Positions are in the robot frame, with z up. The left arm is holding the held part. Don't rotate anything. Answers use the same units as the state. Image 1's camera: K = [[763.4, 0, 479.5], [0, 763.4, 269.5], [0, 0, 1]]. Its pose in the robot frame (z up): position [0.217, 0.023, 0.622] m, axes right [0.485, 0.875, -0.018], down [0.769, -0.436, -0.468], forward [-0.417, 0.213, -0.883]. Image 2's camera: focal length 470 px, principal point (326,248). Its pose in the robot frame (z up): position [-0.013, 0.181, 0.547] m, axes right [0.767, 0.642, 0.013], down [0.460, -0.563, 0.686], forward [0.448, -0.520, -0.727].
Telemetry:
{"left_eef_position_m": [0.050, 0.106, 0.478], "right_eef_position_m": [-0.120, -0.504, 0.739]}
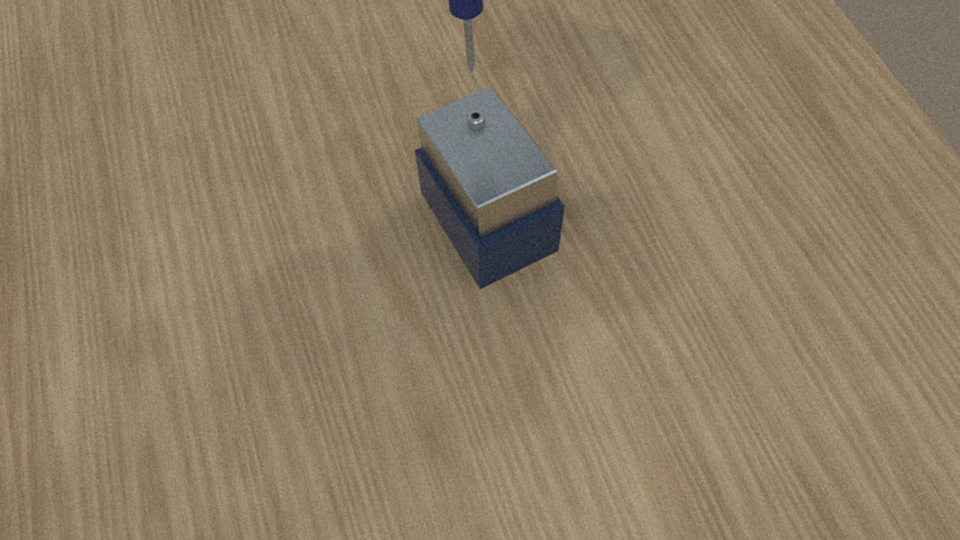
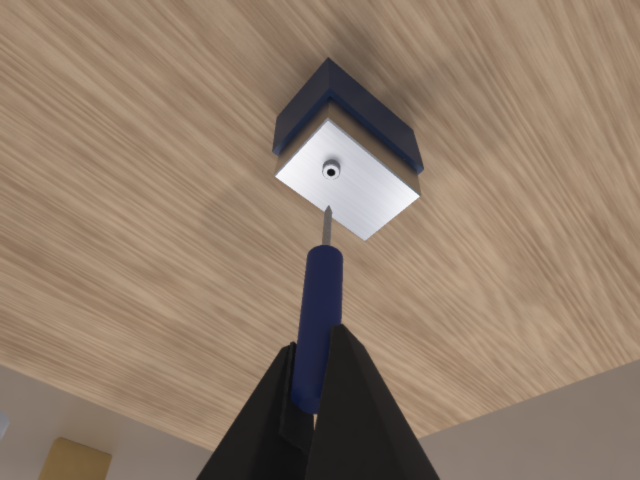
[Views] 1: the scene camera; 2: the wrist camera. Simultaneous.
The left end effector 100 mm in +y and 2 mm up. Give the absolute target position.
[0.050, 0.206, 0.480]
